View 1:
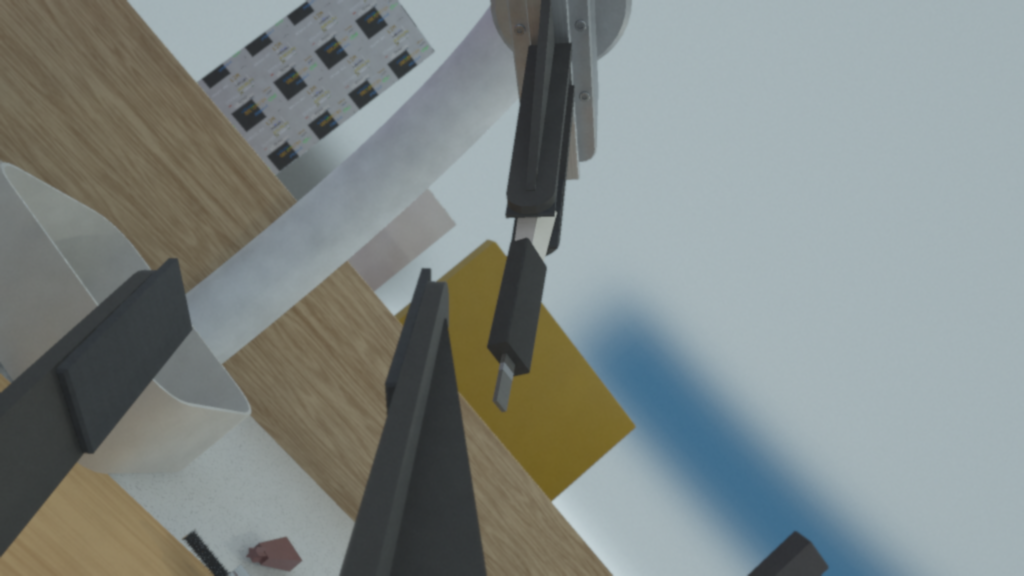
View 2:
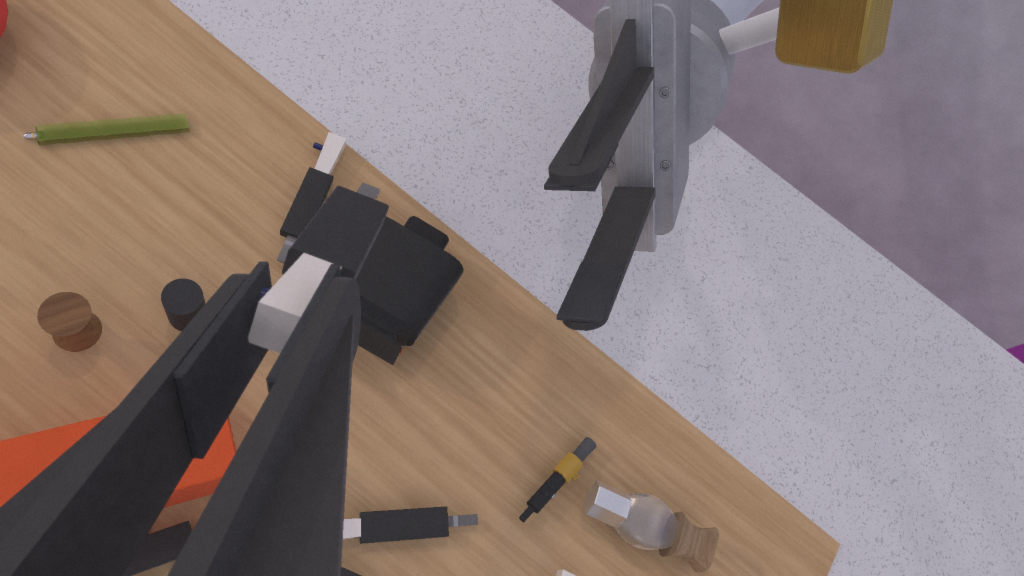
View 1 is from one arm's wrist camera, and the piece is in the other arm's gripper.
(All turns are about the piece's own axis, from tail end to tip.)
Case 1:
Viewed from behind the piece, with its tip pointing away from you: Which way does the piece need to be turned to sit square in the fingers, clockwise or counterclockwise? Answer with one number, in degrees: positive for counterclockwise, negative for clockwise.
21
